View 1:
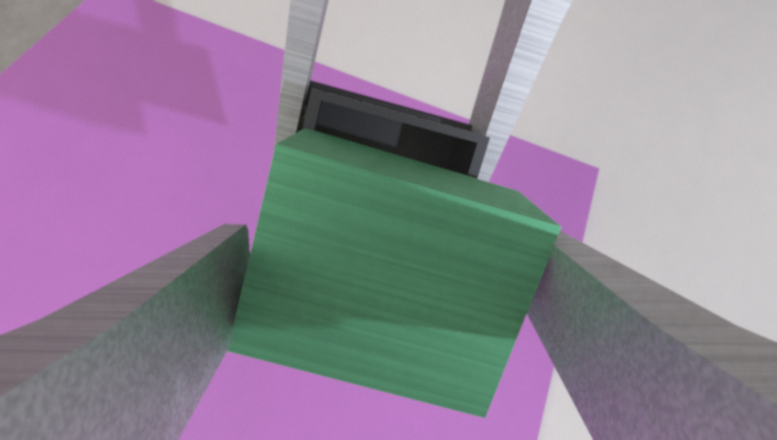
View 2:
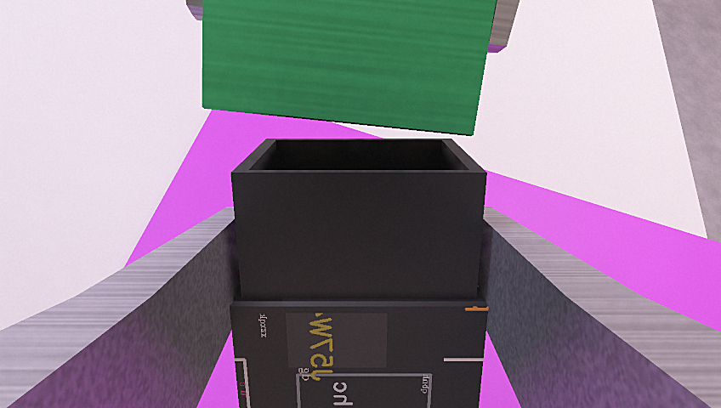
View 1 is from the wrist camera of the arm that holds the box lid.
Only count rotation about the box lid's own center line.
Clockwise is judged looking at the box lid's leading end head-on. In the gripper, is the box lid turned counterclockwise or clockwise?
counterclockwise
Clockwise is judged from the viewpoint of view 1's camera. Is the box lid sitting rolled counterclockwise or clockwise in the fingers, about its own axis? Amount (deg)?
16 degrees clockwise
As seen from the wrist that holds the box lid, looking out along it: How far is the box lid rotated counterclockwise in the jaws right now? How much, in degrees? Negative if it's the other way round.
-16
